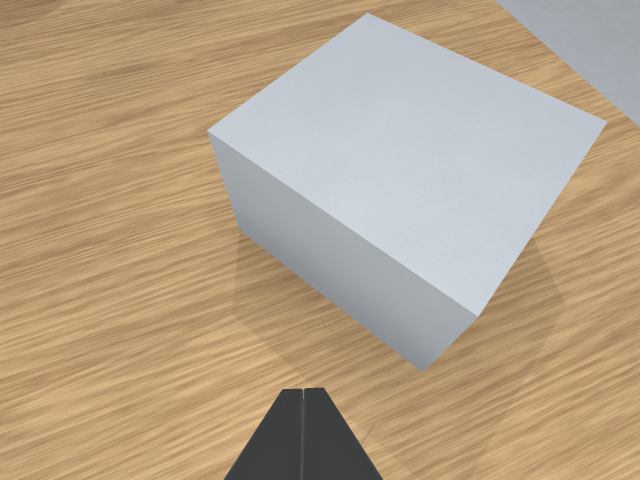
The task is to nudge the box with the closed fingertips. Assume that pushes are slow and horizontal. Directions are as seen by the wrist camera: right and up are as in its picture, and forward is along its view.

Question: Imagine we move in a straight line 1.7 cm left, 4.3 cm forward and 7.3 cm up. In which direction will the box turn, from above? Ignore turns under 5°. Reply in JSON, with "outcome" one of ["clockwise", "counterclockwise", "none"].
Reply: {"outcome": "clockwise"}

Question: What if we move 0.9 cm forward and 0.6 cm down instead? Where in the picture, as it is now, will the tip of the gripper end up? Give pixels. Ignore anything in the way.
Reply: (304, 405)

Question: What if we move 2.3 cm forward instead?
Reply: (306, 368)
